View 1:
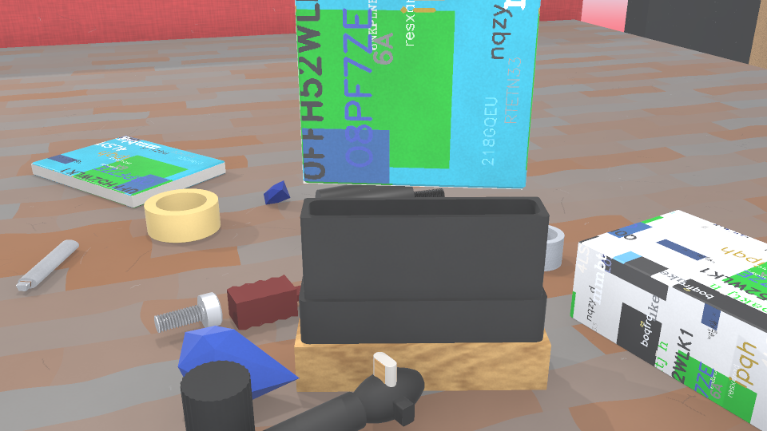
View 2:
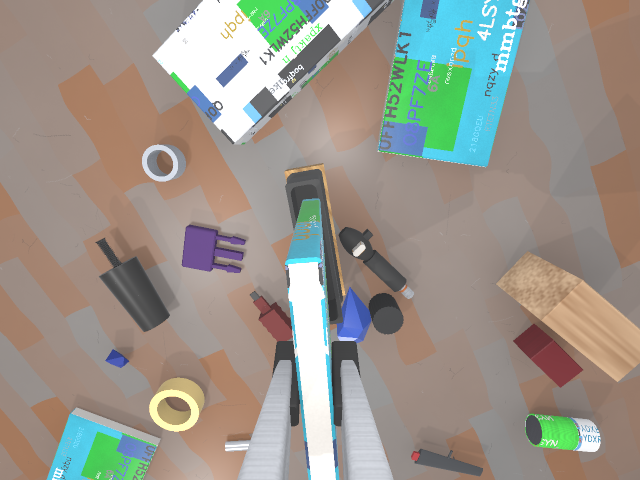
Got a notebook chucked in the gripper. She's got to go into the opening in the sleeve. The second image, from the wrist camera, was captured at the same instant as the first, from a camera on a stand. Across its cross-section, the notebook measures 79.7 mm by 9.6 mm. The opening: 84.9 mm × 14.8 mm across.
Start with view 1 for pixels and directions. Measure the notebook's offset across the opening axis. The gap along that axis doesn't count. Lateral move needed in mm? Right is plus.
3.8 mm
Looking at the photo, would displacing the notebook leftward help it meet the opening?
No
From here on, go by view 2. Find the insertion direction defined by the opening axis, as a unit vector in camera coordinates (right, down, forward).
[0.00, -0.28, 0.96]
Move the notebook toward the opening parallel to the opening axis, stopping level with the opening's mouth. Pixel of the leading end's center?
[317, 263]
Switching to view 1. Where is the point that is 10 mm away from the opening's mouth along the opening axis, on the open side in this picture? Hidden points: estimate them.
[424, 181]
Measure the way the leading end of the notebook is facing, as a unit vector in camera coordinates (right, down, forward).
[0.00, 0.92, 0.39]
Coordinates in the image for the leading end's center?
[413, 182]
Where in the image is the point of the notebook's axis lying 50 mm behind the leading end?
[415, 43]
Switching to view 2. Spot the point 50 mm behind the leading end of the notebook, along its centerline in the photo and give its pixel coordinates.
[316, 305]
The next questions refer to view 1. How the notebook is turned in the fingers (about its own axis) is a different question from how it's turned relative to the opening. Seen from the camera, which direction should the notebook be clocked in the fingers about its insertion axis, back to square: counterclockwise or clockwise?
clockwise
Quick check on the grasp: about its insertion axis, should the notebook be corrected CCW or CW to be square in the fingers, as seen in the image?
CW
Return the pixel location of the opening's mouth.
[423, 206]
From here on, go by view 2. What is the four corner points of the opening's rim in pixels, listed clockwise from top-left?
[289, 187], [315, 183], [339, 319], [315, 323]
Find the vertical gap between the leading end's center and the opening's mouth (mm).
9.7 mm
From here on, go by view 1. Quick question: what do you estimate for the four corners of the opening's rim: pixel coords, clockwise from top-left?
[309, 200], [534, 198], [542, 214], [306, 215]
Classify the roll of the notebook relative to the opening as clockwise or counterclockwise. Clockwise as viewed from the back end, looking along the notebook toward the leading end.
clockwise
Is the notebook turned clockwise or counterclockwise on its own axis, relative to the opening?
clockwise
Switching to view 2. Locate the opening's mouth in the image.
[315, 257]
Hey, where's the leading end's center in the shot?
[316, 268]
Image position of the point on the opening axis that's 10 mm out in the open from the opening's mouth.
[315, 262]
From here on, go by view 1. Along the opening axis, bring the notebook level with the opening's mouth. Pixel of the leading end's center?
[413, 207]
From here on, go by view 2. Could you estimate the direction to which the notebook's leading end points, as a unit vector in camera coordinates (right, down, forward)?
[0.00, -0.28, 0.96]
